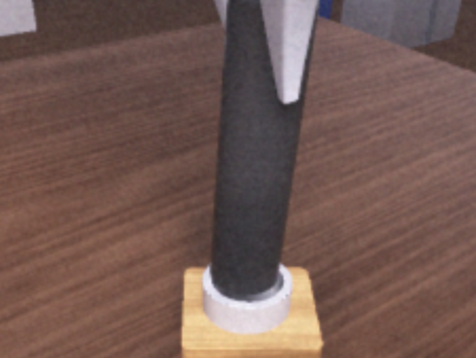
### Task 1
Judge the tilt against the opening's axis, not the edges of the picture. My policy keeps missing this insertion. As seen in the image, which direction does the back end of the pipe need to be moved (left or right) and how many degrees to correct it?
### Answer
Left, 3 degrees

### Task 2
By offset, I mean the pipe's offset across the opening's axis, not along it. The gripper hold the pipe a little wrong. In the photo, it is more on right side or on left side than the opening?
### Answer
Left side

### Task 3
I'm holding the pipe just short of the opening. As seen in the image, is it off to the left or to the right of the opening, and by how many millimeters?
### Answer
To the left, 1.8 mm

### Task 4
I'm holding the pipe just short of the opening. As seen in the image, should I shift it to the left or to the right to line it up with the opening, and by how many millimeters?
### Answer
To the right, 1.8 mm
